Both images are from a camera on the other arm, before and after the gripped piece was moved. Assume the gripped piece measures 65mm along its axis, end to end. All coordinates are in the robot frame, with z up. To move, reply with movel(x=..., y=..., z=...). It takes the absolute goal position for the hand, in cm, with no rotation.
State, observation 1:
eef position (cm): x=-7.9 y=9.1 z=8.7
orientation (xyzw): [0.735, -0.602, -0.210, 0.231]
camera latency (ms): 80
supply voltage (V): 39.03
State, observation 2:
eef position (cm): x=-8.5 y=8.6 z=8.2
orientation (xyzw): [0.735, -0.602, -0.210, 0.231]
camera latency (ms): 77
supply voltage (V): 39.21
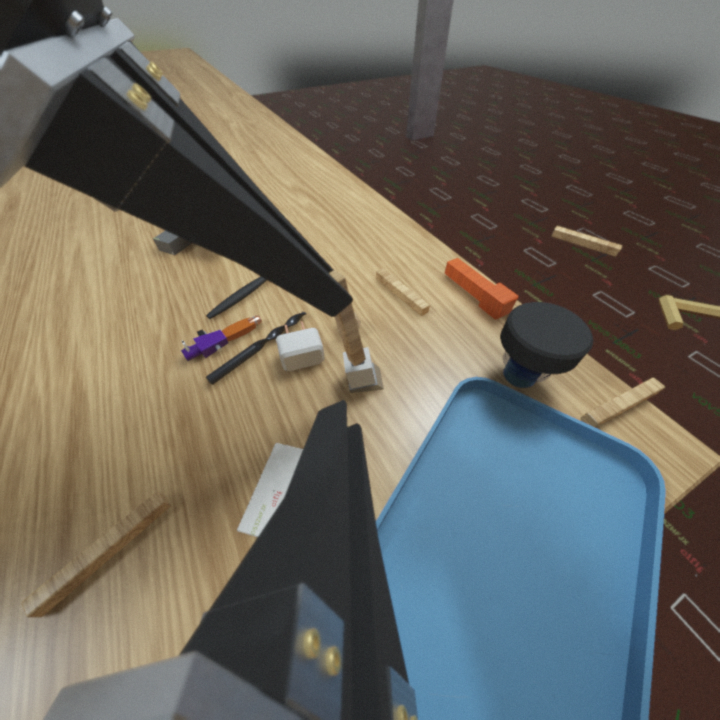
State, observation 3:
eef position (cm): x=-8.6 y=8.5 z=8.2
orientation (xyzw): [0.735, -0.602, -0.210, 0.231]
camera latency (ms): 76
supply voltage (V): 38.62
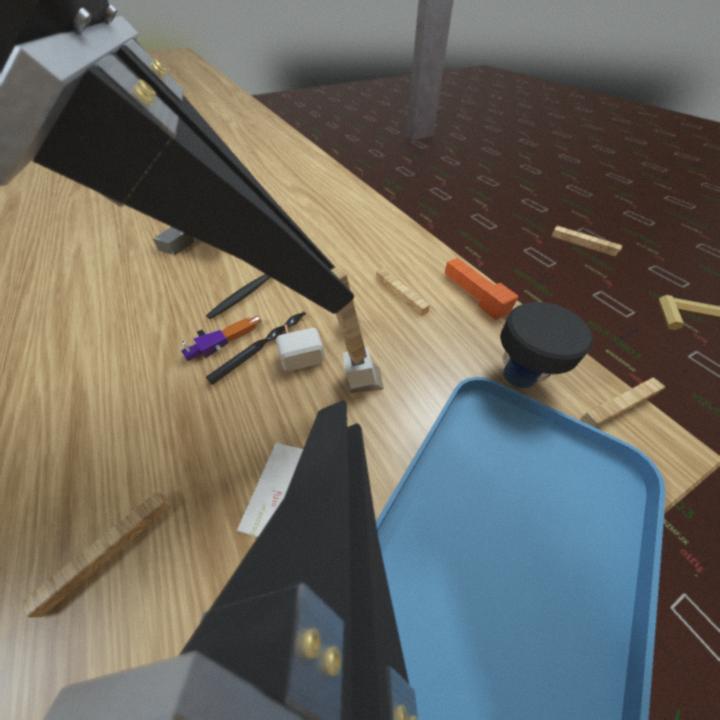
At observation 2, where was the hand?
x=-8.5 y=8.6 z=8.2
